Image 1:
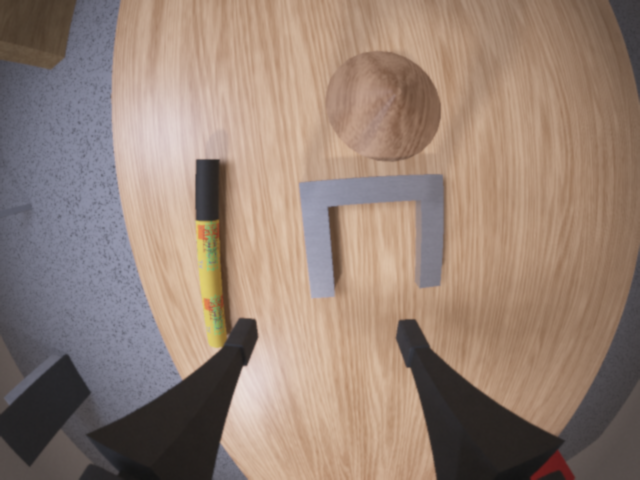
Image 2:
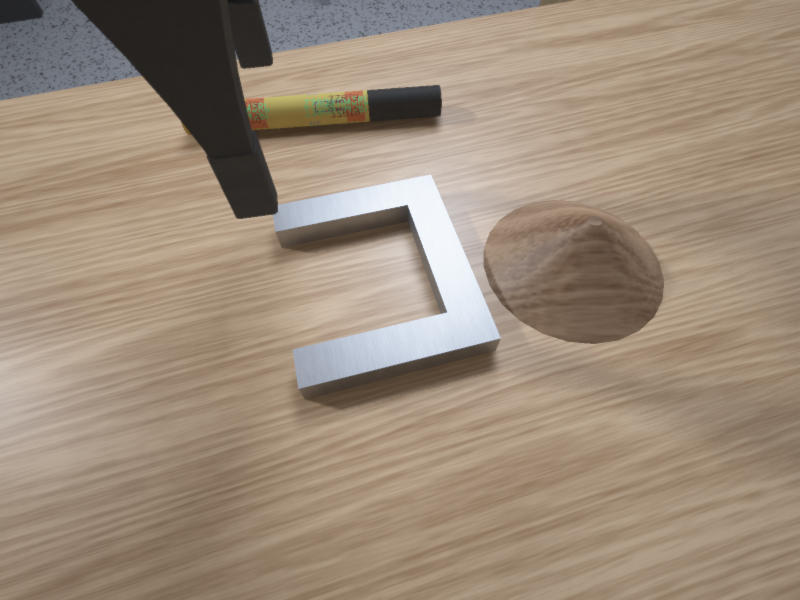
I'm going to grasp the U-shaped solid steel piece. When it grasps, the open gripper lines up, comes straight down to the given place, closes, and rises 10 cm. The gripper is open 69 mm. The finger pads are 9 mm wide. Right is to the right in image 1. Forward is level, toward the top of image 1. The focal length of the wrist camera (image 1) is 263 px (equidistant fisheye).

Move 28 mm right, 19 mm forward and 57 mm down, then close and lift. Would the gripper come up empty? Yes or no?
Yes

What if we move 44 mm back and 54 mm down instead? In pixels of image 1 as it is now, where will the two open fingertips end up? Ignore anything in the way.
(280, 336) and (372, 337)

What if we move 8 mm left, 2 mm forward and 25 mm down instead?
(254, 300) and (374, 302)

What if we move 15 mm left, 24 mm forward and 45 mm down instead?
(249, 254) and (360, 255)

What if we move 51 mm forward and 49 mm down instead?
(271, 210) and (384, 210)

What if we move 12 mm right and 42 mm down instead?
(292, 292) and (400, 292)

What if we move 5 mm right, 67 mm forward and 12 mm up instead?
(248, 192) and (431, 194)

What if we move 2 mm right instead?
(261, 328) and (399, 329)
